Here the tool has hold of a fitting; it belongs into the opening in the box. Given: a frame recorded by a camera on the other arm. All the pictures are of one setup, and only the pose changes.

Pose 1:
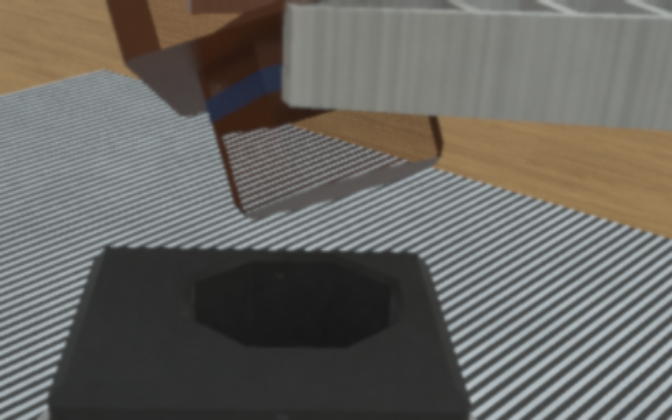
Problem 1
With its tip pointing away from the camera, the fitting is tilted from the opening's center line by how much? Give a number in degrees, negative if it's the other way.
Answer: -24

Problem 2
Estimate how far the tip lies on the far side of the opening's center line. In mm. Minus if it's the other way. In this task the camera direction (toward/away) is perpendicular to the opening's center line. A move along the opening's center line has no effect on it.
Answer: -1.6

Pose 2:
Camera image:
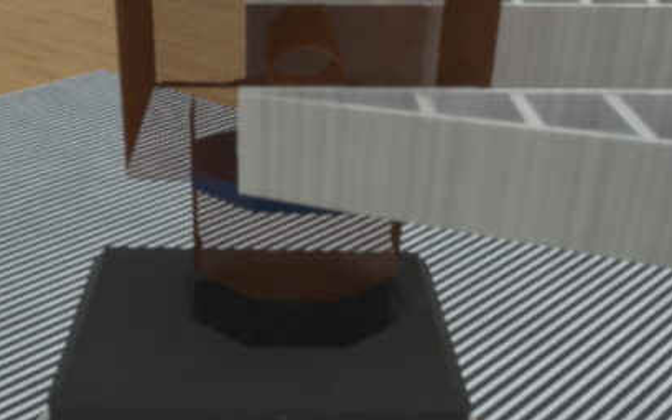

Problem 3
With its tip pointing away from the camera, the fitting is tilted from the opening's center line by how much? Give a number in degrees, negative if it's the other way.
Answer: 0

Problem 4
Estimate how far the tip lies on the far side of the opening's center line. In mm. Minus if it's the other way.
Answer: 0.0

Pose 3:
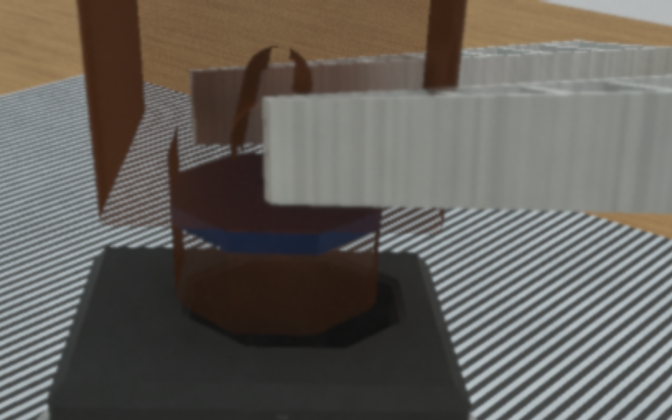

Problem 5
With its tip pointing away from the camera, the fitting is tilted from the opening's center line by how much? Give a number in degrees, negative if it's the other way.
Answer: 2

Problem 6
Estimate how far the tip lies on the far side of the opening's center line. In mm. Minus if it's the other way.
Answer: 0.6
